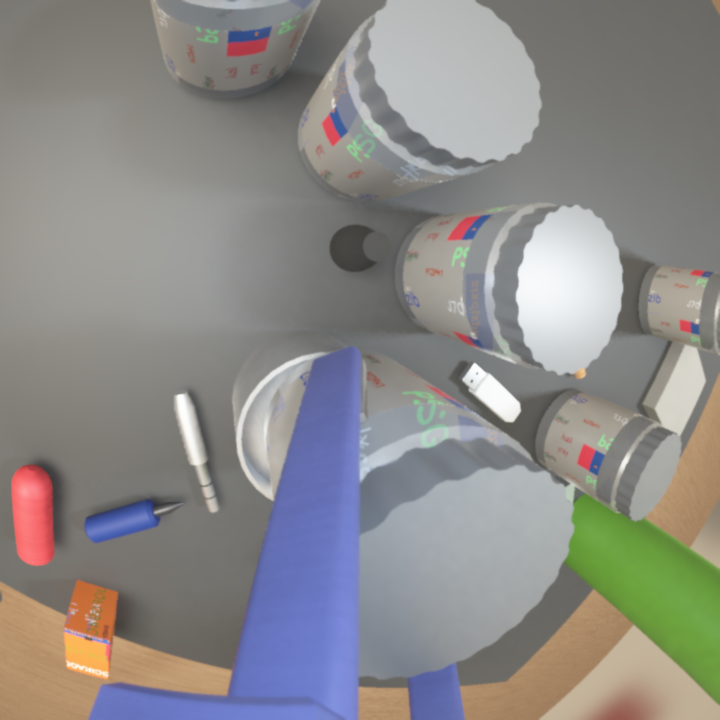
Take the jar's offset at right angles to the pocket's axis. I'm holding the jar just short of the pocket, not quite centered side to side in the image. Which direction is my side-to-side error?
Rightward.

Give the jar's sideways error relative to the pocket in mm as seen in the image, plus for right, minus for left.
+8.1 mm

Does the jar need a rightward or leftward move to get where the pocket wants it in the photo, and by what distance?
Leftward, 8.1 mm

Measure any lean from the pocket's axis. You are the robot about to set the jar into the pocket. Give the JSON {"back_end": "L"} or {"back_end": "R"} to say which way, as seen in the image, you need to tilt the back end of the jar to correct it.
{"back_end": "R"}

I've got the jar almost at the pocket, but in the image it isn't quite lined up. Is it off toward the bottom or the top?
top
